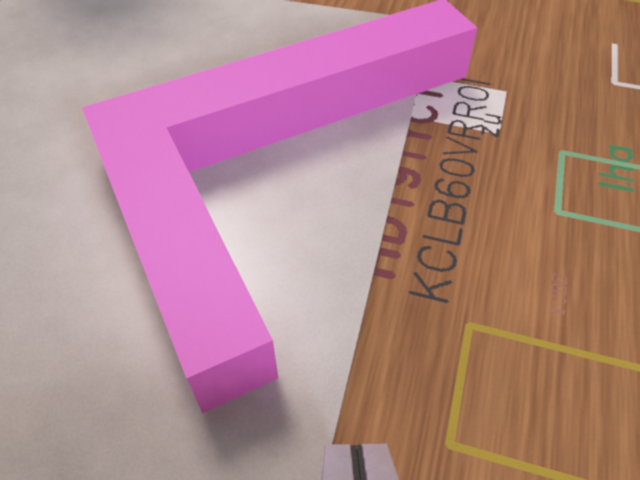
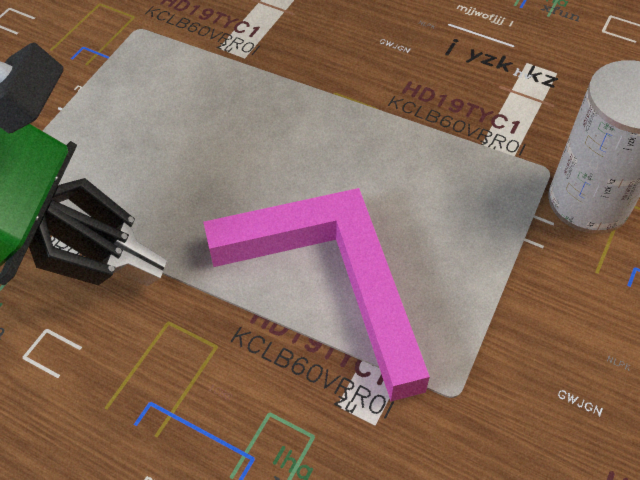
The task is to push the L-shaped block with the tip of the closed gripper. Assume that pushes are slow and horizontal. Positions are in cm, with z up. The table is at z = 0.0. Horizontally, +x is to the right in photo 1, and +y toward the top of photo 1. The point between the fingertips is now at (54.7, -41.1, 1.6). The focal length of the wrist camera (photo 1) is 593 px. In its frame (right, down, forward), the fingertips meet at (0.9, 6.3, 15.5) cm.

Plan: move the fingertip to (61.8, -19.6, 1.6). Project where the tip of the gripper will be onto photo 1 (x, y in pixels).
(488, 12)

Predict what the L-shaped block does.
It slides along with almost no turn.
